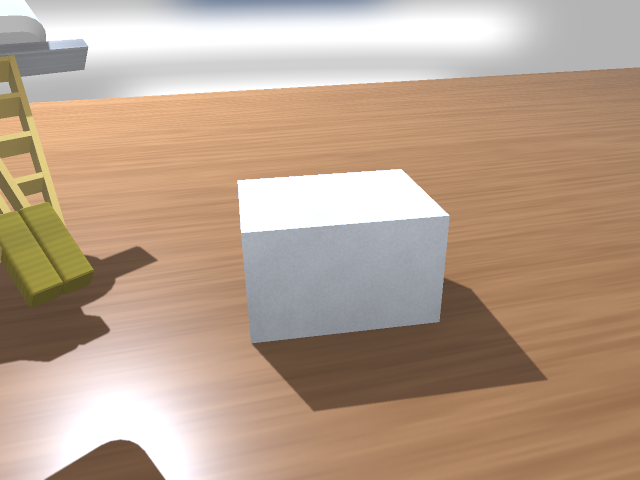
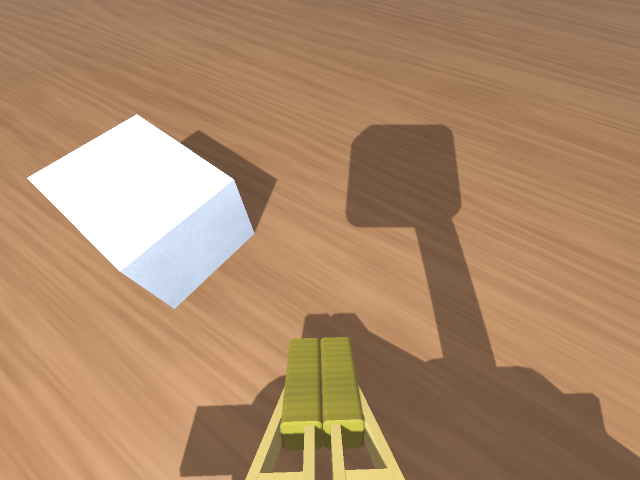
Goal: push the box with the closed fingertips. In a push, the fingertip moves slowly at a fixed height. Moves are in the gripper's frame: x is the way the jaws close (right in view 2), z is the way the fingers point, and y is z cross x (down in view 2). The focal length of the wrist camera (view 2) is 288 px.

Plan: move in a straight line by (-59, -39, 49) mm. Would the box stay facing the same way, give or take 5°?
No

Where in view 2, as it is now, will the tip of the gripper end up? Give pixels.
(188, 211)

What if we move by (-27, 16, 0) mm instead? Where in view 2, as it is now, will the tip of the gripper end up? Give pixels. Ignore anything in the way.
(248, 384)

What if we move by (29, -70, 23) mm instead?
(397, 136)
